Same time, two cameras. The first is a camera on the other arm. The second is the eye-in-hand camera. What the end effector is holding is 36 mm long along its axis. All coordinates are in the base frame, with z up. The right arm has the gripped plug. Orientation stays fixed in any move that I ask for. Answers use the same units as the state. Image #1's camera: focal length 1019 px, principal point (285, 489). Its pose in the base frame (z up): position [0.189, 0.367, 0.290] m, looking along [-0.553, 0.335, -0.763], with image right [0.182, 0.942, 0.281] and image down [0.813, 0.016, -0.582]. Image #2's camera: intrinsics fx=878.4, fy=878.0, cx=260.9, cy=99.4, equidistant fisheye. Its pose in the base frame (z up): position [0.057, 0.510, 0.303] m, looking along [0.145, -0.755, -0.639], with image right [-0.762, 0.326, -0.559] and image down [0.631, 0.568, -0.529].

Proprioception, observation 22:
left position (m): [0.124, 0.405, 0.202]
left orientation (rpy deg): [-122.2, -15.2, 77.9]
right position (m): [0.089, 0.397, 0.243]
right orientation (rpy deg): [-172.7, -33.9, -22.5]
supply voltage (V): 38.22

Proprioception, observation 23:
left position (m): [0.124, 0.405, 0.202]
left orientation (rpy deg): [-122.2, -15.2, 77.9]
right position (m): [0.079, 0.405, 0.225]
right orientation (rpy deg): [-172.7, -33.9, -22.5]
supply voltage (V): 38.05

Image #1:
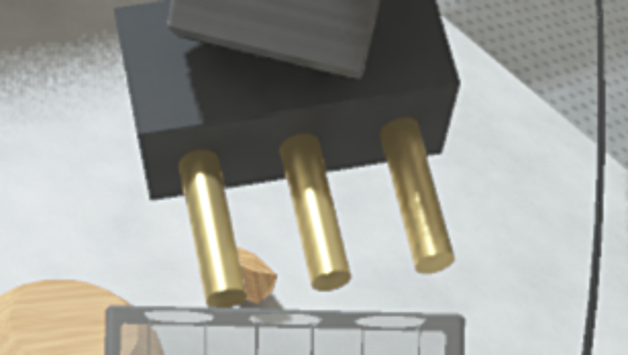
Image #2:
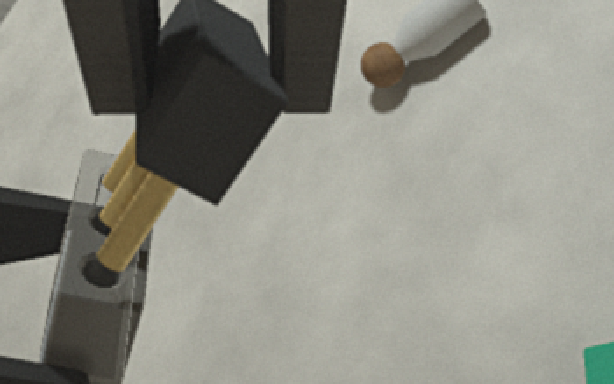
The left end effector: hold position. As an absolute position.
[0.124, 0.405, 0.202]
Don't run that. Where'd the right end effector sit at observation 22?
[0.089, 0.397, 0.243]
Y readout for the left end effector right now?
0.405 m
